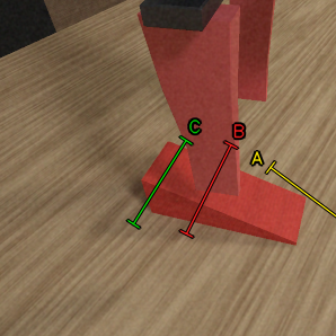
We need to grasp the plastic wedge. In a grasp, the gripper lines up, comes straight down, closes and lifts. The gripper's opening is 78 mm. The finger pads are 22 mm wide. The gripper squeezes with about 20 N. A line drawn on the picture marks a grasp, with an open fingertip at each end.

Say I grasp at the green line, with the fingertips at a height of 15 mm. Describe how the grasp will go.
It's held firmly, and lifts cleanly.
